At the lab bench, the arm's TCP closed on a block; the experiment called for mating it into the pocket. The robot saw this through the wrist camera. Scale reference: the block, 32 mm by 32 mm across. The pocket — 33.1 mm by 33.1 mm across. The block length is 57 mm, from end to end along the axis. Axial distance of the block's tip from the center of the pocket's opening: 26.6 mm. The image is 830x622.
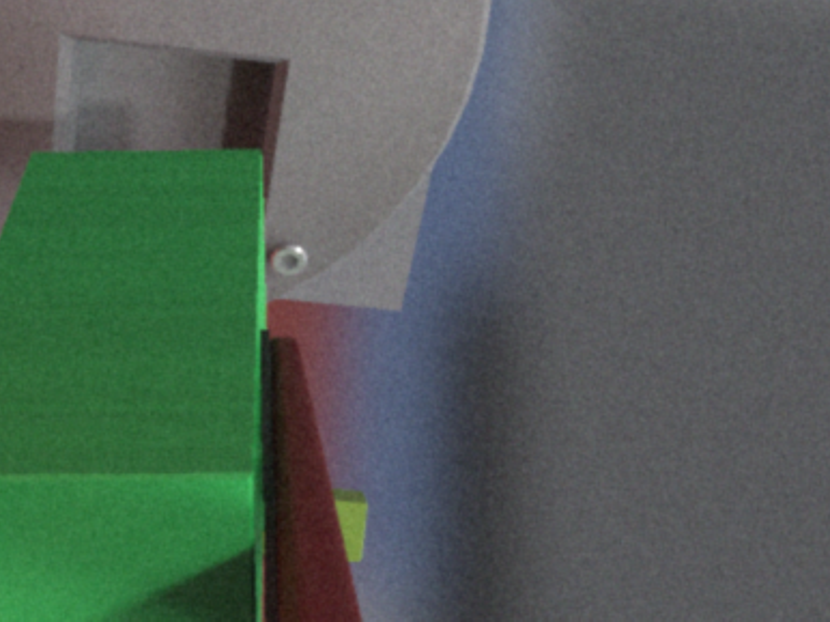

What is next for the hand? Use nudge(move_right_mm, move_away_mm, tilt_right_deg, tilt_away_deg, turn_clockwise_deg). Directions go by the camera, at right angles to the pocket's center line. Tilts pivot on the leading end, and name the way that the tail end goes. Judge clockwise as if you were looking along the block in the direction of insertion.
nudge(-0.4, -0.1, 1, 0, 9)
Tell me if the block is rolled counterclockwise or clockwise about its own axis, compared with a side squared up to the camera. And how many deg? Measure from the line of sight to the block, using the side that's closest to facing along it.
11° counterclockwise
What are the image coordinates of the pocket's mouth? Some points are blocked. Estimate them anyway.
[164, 144]
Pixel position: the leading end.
[153, 243]
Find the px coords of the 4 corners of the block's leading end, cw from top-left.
[35, 152], [258, 150], [263, 328], [56, 330]
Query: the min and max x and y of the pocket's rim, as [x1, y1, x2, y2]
[59, 45, 276, 236]
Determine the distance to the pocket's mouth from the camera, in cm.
18.8 cm
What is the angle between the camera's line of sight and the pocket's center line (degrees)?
32
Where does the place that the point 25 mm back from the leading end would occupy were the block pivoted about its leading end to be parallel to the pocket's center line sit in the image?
[136, 367]
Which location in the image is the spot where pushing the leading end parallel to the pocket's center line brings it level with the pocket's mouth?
[167, 145]
